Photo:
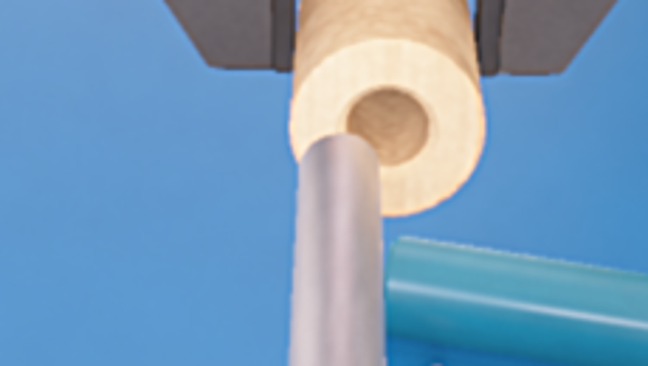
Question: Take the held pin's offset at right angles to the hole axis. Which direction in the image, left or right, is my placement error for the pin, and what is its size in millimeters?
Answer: Left, 3.6 mm
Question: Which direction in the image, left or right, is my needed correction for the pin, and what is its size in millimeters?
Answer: Right, 3.6 mm
